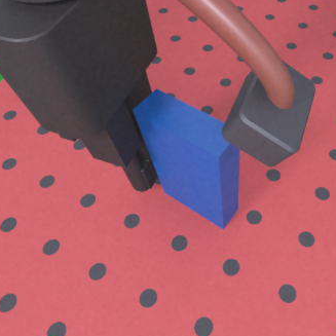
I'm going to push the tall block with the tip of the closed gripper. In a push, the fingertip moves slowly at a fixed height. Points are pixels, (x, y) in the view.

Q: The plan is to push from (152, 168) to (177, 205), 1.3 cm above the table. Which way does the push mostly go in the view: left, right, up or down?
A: down

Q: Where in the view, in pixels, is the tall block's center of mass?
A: (194, 168)

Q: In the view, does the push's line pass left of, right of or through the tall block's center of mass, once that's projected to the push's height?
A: Left of it

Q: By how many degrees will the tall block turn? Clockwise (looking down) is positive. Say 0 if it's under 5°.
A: -28
